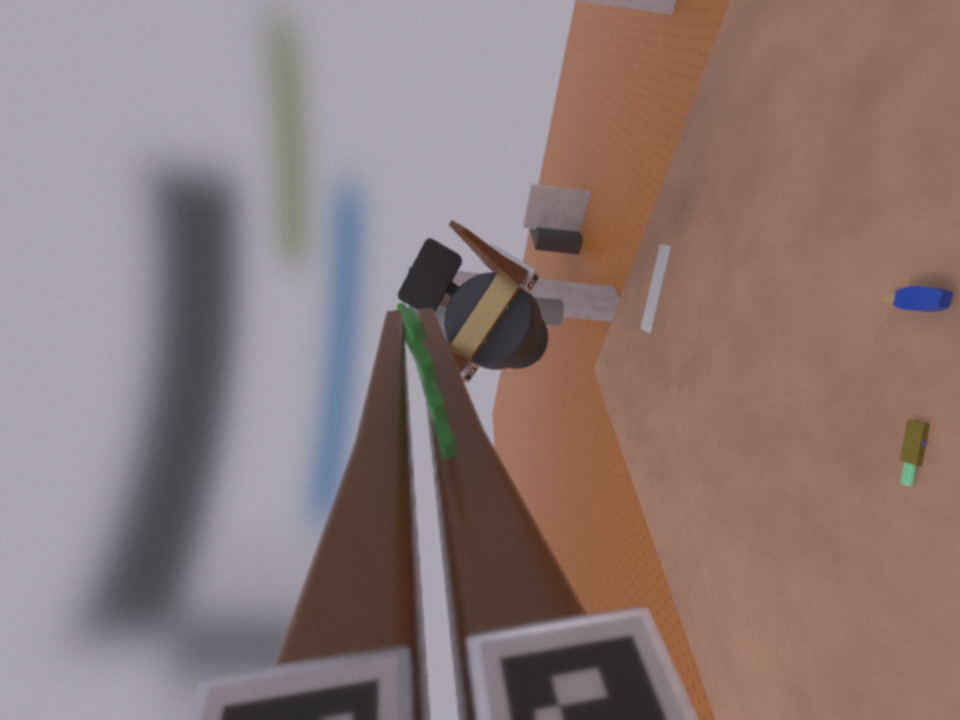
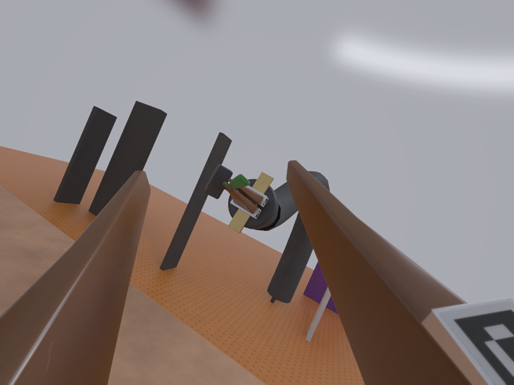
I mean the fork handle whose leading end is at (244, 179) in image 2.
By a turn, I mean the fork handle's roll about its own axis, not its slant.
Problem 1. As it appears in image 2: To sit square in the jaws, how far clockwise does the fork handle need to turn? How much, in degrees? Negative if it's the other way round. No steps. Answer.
-10
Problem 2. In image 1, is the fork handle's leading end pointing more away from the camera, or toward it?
away
